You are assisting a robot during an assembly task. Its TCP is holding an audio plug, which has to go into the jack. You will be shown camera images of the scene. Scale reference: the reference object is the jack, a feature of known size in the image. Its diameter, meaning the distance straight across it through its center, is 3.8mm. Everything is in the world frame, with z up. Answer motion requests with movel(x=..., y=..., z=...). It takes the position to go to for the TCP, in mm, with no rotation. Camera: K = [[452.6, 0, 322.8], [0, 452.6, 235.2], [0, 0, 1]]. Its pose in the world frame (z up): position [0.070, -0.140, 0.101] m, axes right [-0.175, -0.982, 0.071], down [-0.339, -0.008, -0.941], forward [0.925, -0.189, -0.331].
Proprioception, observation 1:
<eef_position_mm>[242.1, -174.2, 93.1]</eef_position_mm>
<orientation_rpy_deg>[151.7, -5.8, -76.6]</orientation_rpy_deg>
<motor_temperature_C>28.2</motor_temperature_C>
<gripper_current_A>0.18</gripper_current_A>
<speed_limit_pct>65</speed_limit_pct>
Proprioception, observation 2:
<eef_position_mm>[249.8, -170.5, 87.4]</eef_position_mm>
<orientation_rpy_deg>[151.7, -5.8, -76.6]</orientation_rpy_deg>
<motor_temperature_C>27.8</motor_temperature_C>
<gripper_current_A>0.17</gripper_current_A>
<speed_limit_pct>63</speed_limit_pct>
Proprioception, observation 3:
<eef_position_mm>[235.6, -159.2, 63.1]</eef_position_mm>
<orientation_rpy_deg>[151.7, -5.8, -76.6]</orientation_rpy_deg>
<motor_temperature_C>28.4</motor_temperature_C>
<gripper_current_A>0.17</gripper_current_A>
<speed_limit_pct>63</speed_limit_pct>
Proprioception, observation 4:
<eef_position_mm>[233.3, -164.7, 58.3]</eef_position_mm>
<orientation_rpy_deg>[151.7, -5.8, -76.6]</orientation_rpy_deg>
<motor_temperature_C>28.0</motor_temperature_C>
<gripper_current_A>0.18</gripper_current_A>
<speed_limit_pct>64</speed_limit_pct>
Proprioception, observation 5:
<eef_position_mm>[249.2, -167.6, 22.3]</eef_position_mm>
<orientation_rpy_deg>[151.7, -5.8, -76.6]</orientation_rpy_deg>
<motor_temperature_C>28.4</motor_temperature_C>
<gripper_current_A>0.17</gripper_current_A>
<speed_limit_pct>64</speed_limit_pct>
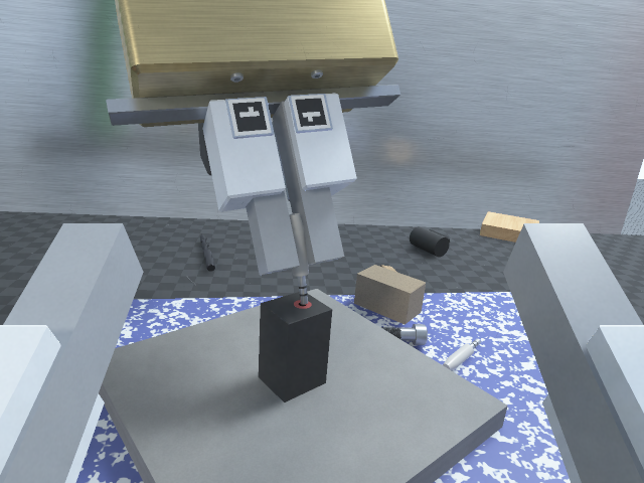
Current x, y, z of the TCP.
[249.2, -167.6, 22.3]
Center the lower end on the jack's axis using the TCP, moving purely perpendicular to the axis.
movel(x=249.8, y=-166.8, z=22.3)
